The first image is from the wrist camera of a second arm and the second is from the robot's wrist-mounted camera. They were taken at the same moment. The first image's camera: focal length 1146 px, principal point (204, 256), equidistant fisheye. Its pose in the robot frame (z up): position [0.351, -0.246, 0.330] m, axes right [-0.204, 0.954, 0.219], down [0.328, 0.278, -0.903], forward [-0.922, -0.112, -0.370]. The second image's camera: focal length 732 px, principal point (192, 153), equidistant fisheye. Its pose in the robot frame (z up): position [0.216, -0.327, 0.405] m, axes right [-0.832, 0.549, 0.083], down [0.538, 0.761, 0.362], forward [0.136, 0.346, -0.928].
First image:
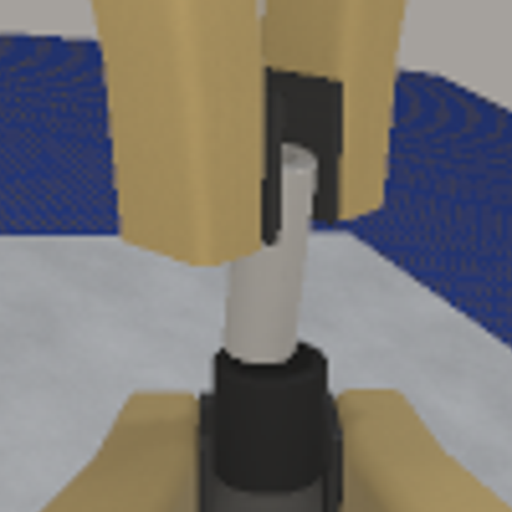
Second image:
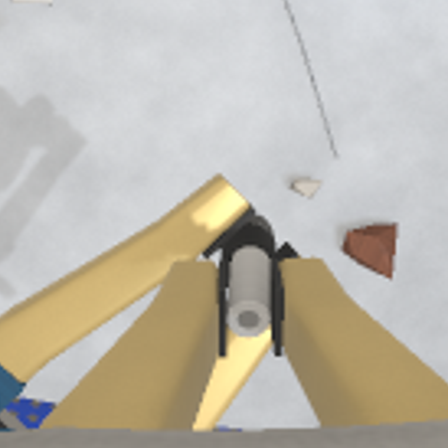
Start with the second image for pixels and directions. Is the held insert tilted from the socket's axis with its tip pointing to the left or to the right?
Right

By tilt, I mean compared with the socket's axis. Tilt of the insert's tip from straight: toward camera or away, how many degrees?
Toward, 8°

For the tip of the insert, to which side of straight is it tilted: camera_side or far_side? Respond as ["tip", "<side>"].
["tip", "camera_side"]

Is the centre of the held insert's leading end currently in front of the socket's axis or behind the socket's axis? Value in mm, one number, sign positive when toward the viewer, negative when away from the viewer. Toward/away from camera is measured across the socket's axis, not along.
+1.6

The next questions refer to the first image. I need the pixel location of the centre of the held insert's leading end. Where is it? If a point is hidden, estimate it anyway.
(259, 344)

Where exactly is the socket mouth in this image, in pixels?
(269, 357)

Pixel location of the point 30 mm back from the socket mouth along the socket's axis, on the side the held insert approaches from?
(271, 82)

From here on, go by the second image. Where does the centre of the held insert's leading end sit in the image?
(250, 264)

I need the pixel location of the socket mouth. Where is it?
(250, 269)

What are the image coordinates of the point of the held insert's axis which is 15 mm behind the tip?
(249, 300)

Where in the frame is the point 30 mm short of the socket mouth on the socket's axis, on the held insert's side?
(254, 327)

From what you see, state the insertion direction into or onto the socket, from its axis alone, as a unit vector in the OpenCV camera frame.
[0.05, -0.17, 0.98]

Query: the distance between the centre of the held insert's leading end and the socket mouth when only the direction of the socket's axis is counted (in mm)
1.0

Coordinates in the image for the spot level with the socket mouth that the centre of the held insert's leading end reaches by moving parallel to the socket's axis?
(250, 262)

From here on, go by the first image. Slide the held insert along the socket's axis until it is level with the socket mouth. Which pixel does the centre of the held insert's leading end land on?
(258, 353)
